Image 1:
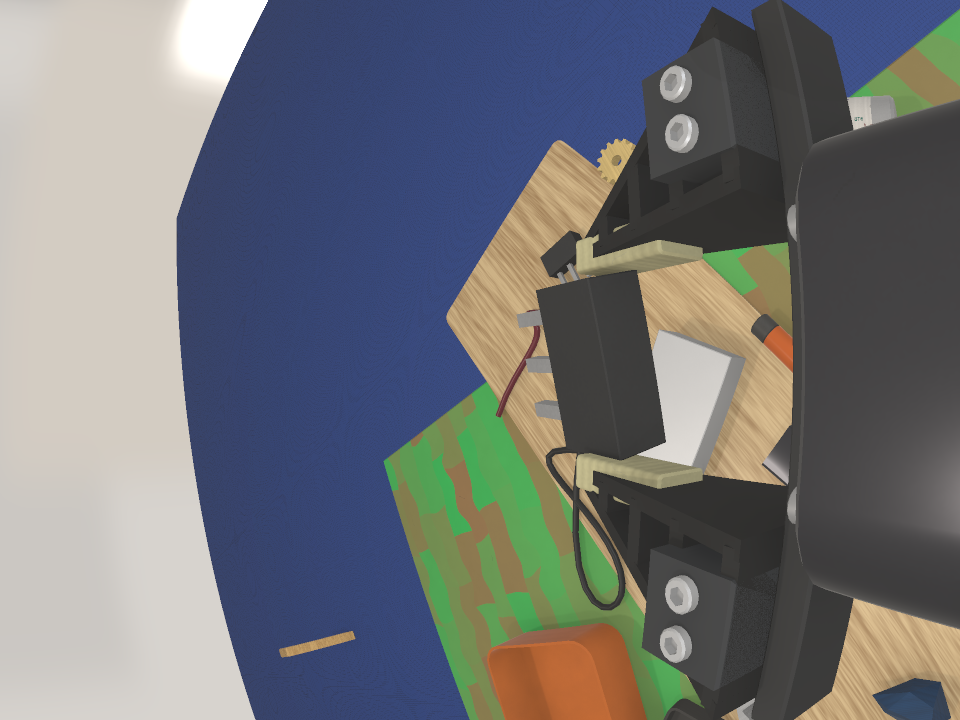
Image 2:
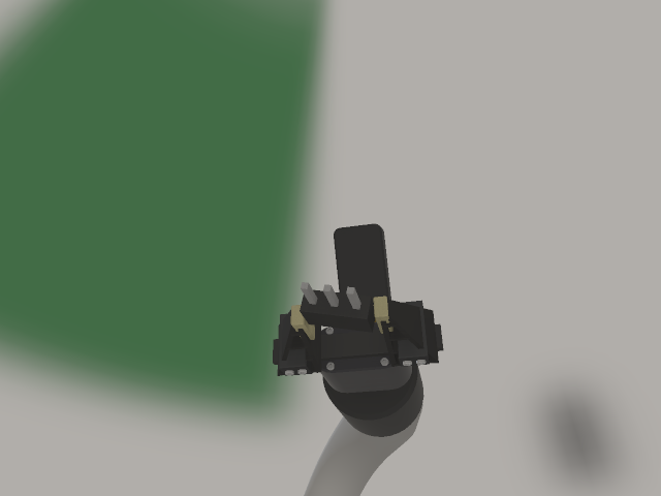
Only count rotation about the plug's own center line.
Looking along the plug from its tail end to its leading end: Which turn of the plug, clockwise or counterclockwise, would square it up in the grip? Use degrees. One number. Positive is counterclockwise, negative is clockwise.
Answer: -13
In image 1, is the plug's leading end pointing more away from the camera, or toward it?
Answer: away
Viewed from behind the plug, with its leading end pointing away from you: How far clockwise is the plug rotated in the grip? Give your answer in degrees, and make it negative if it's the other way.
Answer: -13
